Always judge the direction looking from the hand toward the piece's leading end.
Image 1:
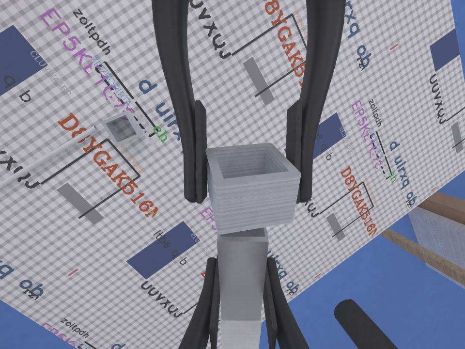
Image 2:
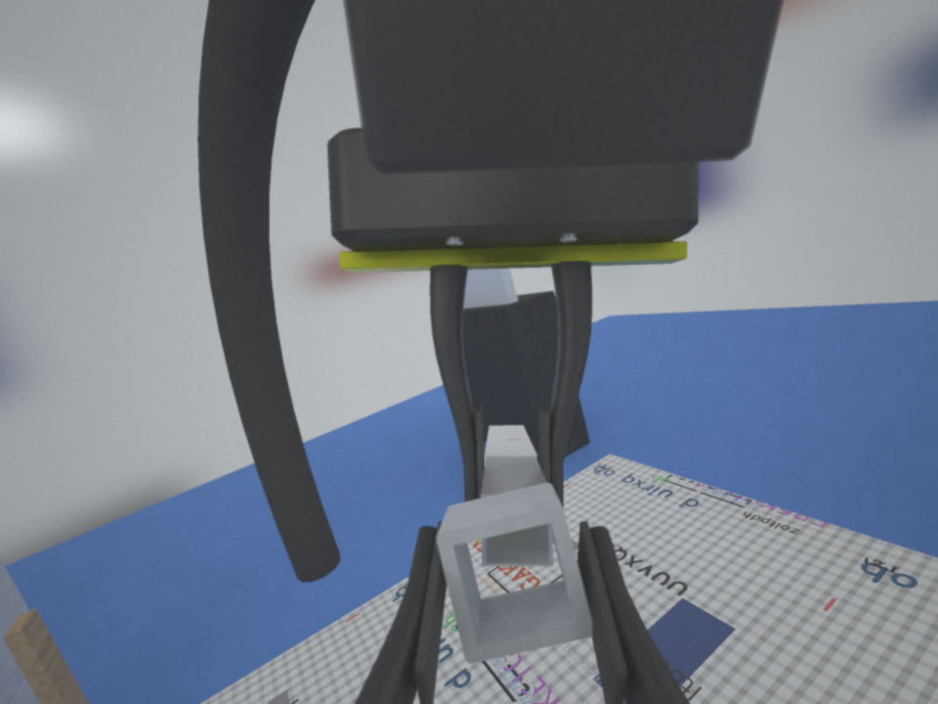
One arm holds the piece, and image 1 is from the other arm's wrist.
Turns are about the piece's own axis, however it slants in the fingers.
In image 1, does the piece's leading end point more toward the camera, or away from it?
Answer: away
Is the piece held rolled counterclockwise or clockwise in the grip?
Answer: counterclockwise
